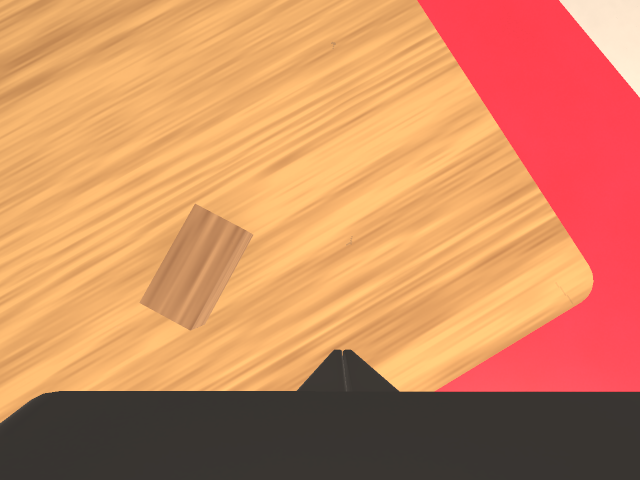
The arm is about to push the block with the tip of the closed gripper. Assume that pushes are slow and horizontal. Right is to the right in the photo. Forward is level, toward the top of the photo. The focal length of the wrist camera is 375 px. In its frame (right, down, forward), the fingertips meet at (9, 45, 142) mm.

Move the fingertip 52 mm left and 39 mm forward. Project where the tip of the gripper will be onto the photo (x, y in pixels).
(207, 254)

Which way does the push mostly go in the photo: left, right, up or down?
left

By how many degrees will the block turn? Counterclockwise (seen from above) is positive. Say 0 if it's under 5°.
24

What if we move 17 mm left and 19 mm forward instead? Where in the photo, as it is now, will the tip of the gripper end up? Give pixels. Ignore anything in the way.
(298, 307)

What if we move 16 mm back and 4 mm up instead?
(343, 405)

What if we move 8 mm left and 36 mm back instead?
(322, 456)
